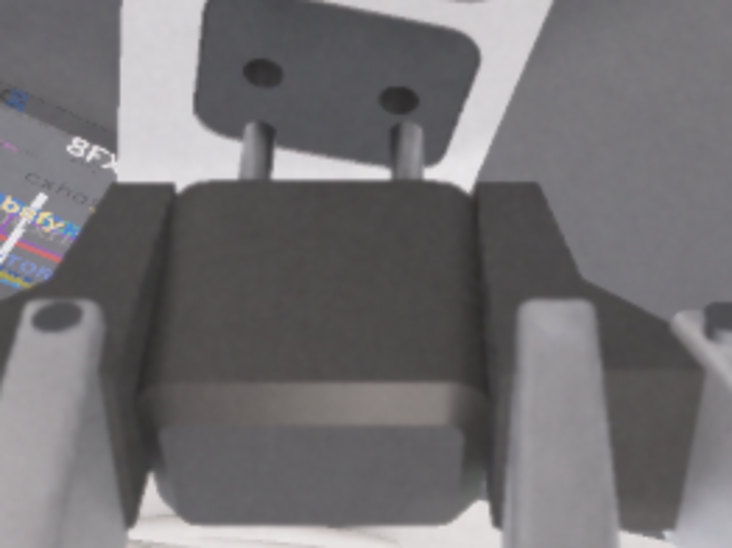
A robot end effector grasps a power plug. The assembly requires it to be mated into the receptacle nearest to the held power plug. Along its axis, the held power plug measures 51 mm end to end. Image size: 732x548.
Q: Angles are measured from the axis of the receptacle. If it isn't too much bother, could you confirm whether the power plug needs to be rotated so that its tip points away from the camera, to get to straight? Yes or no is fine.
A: No
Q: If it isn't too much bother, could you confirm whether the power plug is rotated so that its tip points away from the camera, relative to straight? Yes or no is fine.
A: Yes
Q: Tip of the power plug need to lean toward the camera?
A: Yes
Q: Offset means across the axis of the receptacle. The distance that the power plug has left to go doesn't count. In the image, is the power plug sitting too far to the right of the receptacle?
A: Yes
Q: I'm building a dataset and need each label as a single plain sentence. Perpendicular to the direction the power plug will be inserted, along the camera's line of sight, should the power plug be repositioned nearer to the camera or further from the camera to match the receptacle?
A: It should be repositioned further from the camera.
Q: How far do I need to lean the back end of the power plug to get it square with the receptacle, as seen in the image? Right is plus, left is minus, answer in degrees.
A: -3°
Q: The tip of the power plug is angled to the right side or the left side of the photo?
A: It is angled to the left side.
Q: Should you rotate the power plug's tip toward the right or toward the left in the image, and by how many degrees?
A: Toward the right, 3°
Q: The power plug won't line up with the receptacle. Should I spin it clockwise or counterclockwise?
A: Spin it 12° clockwise.
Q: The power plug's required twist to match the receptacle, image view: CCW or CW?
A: CW
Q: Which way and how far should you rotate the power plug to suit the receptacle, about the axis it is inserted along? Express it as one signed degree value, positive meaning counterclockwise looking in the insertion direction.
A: -12°
